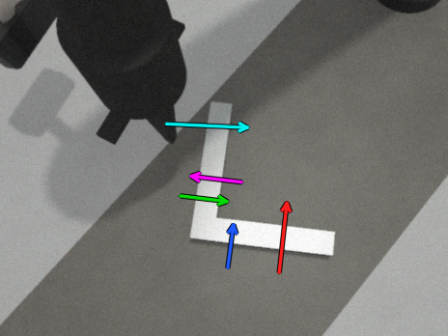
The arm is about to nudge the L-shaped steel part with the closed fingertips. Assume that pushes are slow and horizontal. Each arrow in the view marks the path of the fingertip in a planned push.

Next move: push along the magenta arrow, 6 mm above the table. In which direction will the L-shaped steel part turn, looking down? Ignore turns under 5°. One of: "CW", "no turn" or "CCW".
CCW
